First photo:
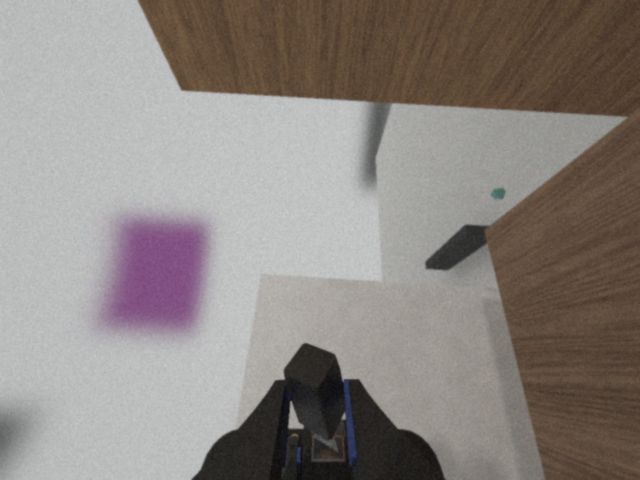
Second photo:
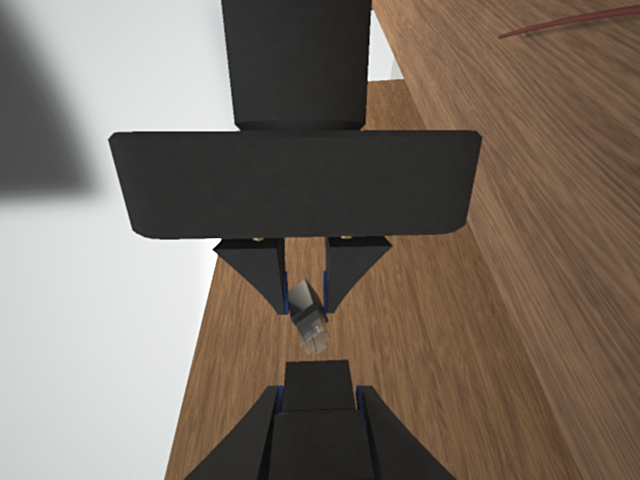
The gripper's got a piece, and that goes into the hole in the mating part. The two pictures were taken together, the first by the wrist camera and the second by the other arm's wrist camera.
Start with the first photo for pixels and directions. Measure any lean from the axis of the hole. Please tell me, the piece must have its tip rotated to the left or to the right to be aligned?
To the left.

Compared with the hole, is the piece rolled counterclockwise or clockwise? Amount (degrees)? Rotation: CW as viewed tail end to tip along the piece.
Clockwise, 31 degrees

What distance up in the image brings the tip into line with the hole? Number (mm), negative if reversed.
0

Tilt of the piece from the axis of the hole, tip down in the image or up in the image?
Down
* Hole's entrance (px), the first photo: (328, 447)
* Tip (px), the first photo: (329, 435)
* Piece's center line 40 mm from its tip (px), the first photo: (311, 367)
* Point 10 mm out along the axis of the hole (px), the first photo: (328, 440)
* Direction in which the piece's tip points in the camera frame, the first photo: [0.16, 0.88, 0.45]
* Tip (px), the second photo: (316, 342)
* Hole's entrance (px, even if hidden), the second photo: (317, 379)
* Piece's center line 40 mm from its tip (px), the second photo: (302, 294)
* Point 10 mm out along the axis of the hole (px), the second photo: (316, 355)
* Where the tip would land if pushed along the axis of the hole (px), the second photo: (317, 379)
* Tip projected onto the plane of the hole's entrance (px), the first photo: (328, 448)

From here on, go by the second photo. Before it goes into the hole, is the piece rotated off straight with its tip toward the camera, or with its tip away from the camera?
It's rotated with its tip toward the camera.

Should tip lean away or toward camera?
away
